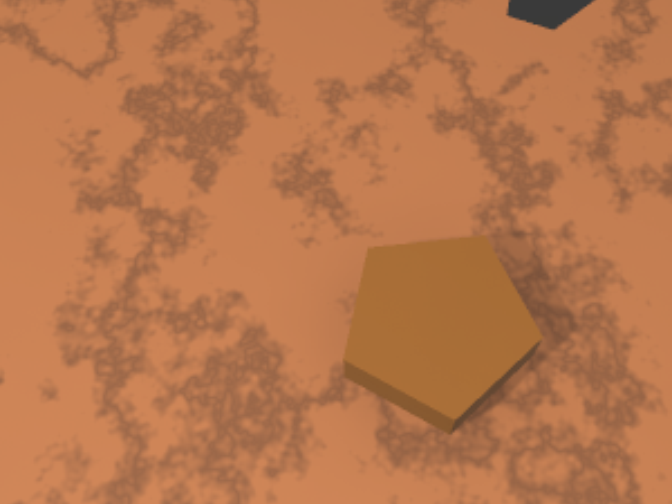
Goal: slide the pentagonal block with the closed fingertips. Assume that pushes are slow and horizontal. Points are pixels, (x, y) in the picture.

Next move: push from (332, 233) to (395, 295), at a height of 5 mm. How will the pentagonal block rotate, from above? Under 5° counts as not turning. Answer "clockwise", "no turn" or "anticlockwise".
no turn
